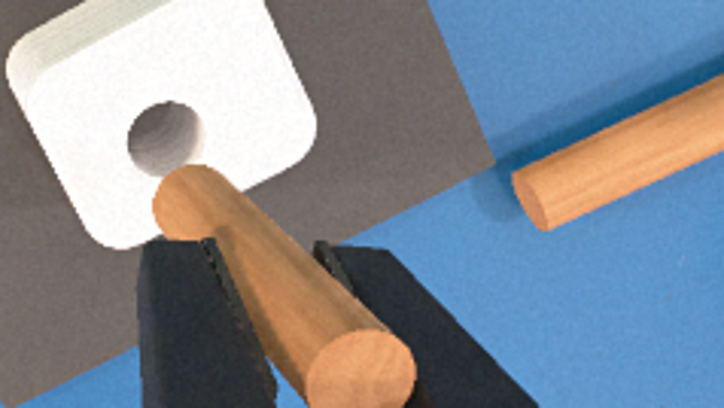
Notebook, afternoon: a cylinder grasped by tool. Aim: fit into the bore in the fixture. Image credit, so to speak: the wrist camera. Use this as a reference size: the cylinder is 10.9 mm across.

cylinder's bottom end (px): [192, 203]
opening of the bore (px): [168, 141]
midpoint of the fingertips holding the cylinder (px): [258, 263]
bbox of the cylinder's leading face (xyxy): [151, 164, 232, 241]
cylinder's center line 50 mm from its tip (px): [328, 347]
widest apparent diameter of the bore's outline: 82 px
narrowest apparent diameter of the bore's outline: 75 px
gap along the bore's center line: 18.8 mm
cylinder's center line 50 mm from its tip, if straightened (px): [304, 346]
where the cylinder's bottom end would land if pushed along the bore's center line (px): [162, 164]

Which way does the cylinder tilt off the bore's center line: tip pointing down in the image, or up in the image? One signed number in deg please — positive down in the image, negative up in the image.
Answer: 0

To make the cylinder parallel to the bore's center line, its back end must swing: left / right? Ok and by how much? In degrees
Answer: left, 3°

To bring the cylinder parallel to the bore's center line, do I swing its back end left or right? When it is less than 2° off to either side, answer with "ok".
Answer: left

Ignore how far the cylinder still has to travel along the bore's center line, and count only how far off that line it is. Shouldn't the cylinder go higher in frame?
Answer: Yes

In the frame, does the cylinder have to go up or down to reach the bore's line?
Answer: It has to go up in the frame.
